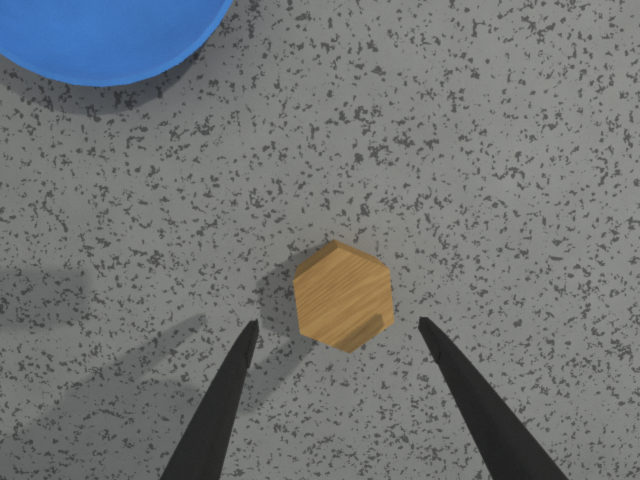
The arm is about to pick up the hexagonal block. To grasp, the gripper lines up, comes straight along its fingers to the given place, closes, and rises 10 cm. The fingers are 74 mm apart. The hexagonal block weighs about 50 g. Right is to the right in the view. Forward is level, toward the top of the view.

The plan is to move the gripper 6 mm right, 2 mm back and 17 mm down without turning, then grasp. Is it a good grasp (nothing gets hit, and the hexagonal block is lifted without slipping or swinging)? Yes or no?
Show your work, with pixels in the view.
Open fingertips: [276, 314] and [417, 311]
Their height above the table: 40 mm
Way in: clear.
Between the pads: nothing. They close 3 mm short of it.
Answer: No
